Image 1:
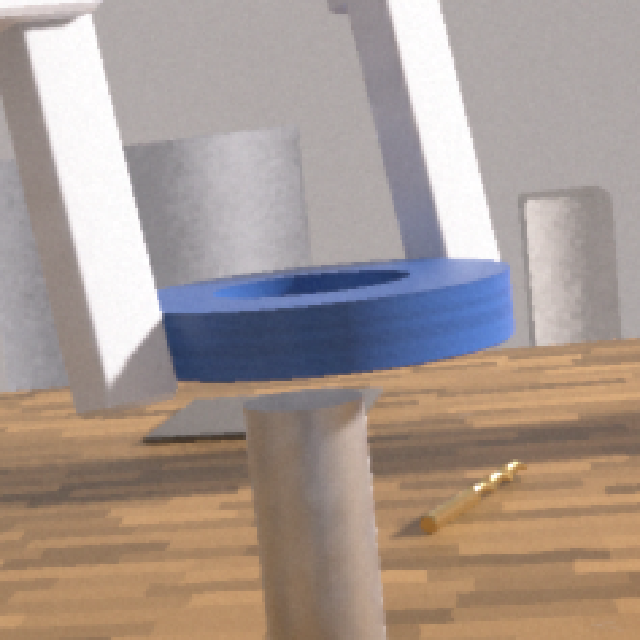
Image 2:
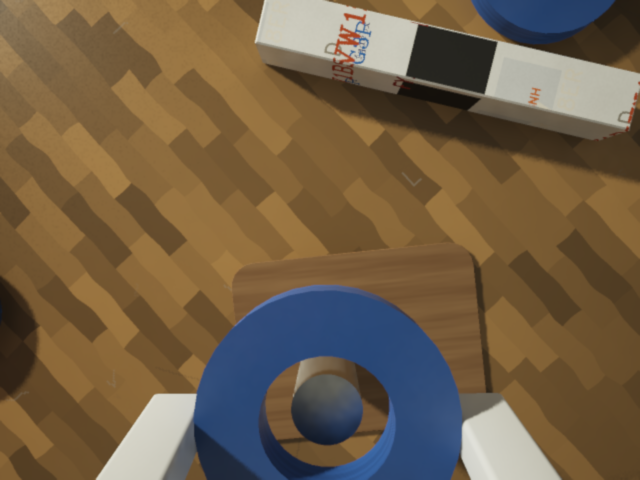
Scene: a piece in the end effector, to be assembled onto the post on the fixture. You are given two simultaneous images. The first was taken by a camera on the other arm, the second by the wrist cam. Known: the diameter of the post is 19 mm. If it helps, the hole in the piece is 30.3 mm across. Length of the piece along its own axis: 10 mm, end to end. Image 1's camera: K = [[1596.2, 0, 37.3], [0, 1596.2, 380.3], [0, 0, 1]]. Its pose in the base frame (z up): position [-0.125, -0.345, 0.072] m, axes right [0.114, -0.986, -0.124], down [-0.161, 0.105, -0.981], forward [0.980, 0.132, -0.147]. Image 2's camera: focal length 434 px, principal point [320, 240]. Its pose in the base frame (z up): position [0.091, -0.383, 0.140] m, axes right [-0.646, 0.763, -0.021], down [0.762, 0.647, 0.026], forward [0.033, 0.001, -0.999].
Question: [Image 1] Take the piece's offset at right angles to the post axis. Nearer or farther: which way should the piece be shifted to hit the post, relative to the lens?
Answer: Farther
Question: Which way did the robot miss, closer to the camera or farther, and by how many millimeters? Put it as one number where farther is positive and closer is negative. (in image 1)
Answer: -3.5 mm
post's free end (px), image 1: [302, 399]
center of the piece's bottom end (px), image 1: [317, 348]
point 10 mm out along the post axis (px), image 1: [296, 337]
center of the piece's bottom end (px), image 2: [327, 405]
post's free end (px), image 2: [326, 409]
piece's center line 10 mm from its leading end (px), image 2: [326, 424]
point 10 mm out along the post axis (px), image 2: [326, 427]
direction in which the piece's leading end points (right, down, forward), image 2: [0.03, -0.03, 1.00]
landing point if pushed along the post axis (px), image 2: [327, 392]
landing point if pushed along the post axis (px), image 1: [322, 401]
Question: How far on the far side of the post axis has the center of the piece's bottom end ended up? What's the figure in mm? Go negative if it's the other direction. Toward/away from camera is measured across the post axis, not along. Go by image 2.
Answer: -4.7
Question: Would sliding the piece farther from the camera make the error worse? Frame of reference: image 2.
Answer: No
